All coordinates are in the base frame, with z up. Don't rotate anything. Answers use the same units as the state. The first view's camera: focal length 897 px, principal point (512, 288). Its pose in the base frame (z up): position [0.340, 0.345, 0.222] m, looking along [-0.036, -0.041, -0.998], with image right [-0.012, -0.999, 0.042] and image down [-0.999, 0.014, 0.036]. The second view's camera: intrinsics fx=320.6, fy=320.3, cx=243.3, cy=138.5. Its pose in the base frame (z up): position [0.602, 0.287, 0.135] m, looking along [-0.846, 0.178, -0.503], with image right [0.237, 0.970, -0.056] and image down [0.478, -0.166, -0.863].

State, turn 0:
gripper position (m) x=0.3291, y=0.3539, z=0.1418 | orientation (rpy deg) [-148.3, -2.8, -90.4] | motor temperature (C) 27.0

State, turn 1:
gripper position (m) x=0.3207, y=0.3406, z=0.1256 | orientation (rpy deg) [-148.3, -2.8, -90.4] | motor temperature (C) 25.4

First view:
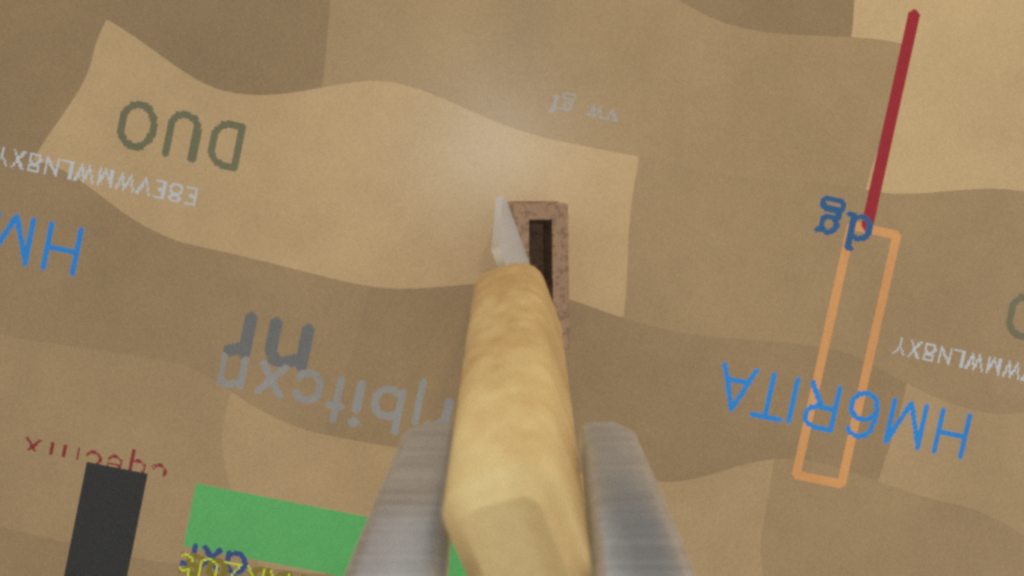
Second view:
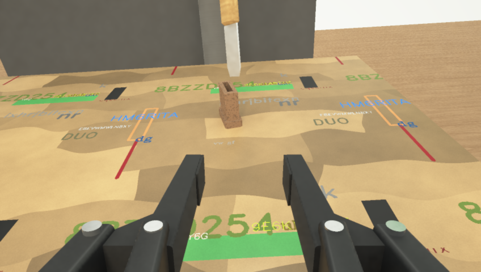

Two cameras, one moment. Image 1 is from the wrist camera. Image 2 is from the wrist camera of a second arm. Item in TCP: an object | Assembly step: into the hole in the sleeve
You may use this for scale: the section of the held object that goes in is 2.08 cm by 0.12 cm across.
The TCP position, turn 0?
x=0.3291, y=0.3539, z=0.1418
